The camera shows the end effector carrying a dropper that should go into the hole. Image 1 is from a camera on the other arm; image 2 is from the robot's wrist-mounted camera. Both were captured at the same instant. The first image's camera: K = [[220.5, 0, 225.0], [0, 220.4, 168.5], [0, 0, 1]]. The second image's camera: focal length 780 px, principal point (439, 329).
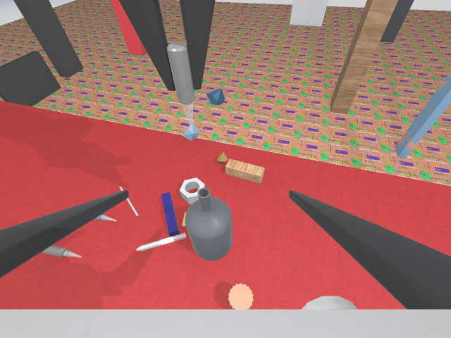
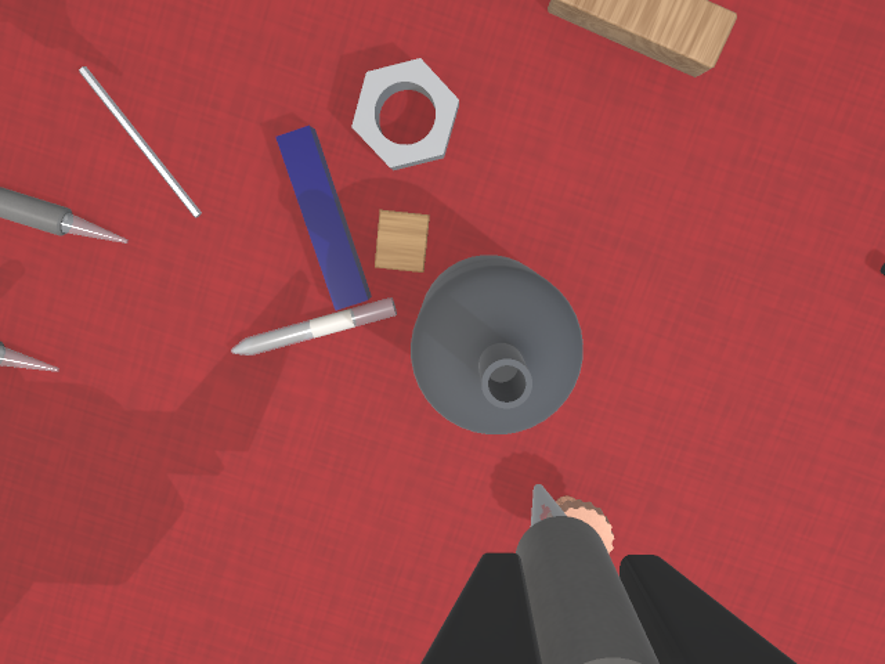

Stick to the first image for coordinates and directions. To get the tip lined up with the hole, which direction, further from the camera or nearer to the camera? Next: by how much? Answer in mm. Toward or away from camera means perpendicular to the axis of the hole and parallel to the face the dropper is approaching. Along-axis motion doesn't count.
nearer, 0.4 mm

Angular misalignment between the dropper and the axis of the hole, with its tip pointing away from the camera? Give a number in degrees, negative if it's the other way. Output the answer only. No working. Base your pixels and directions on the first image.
0

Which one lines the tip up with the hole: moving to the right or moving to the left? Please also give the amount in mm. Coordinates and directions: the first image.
right, 0.2 mm
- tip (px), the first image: (192, 130)
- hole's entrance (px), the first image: (204, 192)
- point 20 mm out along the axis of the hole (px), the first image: (201, 181)
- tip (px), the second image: (538, 488)
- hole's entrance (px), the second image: (506, 383)
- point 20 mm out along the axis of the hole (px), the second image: (512, 400)
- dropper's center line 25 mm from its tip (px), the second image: (557, 550)
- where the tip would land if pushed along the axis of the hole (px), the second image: (505, 382)
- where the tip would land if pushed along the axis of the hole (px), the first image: (203, 192)
